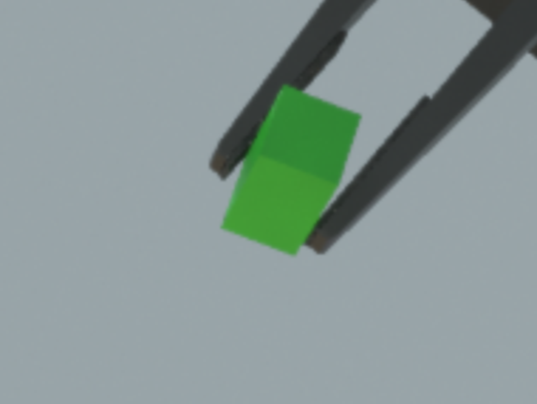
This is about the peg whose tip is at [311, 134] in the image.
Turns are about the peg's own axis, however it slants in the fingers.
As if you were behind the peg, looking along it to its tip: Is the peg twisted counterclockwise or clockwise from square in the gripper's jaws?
Clockwise

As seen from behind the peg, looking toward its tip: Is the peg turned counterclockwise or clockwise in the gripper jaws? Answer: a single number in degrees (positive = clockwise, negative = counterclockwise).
20

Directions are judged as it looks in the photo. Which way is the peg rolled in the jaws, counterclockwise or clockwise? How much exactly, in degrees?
20 degrees counterclockwise
